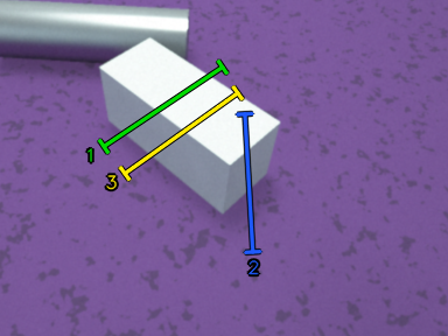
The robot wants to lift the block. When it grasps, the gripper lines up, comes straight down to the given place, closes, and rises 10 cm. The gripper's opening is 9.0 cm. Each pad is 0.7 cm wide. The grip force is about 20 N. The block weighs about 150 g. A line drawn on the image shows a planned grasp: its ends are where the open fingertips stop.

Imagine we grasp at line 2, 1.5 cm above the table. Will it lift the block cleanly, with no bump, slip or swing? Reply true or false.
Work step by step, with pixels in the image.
Open fingertips: [252, 251] and [244, 114]
Way in: clear.
The fingers overlap it by 2.9 cm from their tips.
They meet a corner or a slope.
That's too steep for friction to hold.
Answer: false
